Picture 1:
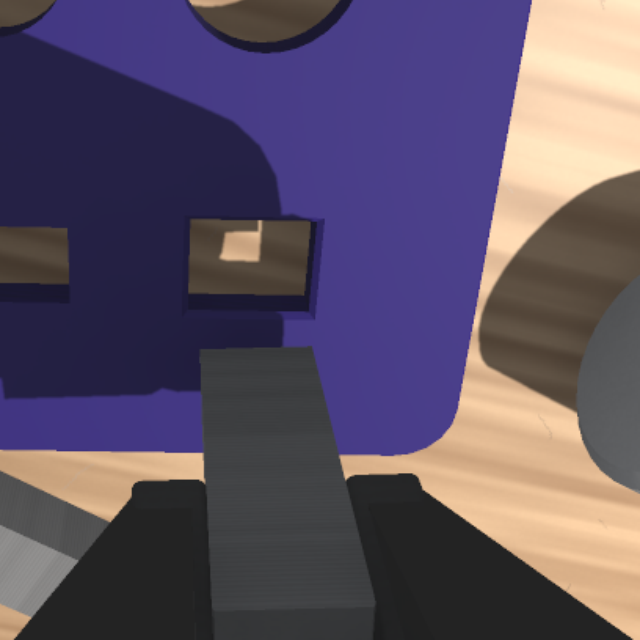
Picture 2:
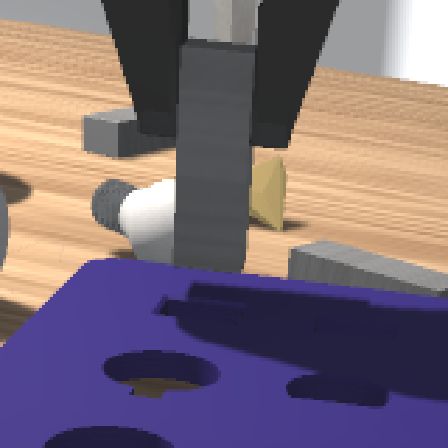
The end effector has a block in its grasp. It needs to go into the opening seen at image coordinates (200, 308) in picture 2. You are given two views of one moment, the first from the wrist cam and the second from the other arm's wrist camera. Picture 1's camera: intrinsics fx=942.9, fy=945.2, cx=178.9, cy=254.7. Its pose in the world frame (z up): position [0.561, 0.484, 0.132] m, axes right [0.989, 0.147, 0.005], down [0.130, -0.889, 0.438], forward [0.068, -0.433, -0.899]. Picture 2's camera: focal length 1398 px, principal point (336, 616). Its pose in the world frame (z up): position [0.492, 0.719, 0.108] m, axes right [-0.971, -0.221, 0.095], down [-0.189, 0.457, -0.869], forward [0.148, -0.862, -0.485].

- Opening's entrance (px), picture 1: (251, 269)
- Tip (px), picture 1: (255, 384)
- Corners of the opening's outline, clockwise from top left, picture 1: (190, 221), (317, 224), (309, 314), (187, 312)
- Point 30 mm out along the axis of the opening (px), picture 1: (270, 389)
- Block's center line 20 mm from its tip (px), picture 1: (268, 474)
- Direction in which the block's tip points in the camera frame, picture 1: [0.00, -0.44, 0.90]
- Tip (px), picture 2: (209, 263)
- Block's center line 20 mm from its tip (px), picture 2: (214, 174)
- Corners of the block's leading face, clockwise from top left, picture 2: (180, 252), (246, 259), (240, 274), (172, 266)
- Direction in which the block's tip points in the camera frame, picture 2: [-0.10, 0.87, 0.48]
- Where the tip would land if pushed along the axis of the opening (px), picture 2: (208, 289)
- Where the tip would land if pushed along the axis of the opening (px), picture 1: (252, 360)
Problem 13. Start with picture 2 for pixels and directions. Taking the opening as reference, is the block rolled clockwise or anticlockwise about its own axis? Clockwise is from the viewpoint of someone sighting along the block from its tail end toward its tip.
Anticlockwise
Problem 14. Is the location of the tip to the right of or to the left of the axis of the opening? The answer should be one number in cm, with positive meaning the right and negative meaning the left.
0.15
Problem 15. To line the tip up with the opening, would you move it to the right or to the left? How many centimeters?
0.15 cm left
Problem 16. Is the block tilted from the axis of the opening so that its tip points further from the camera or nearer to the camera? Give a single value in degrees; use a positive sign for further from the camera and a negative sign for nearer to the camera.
0
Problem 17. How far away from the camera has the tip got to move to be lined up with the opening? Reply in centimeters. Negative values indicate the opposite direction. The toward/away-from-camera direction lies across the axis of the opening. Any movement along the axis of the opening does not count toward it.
-1.52
